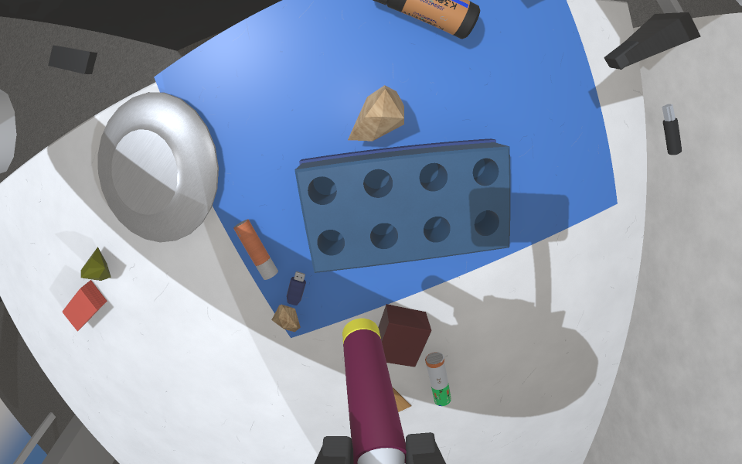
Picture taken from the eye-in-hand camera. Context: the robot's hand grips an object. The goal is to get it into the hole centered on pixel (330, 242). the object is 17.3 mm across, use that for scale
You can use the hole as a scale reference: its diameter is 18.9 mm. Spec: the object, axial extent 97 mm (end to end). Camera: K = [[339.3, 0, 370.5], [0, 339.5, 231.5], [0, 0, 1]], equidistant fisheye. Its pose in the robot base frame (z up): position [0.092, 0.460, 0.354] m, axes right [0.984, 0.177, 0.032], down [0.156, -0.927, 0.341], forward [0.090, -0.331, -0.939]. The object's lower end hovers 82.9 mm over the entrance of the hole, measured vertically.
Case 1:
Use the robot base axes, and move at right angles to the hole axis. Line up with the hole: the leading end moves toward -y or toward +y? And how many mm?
+y, 8.7 mm

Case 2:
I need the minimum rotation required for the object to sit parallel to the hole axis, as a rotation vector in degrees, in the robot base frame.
[1, -5, 0]

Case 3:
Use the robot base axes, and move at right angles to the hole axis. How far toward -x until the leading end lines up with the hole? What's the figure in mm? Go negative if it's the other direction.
21.4

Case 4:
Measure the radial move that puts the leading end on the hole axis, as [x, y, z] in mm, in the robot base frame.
[-21.4, 8.7, 0.0]

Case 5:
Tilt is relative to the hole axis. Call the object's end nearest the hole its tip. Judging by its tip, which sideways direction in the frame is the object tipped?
Left

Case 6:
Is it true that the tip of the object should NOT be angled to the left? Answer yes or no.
yes

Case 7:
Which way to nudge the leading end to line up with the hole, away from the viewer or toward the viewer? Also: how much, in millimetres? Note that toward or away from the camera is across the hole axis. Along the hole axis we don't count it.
toward, 10.0 mm

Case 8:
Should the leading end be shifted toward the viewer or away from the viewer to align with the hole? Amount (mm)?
toward, 10.0 mm
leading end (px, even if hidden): [360, 332]
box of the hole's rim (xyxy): [317, 229, 344, 255]
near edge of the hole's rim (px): [331, 229]
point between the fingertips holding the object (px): [379, 450]
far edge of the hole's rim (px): [329, 255]
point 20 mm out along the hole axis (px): [328, 254]
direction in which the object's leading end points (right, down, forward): [-0.11, -0.33, 0.94]
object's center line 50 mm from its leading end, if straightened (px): [361, 414]
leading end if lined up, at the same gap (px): [317, 310]
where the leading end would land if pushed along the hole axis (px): [360, 259]
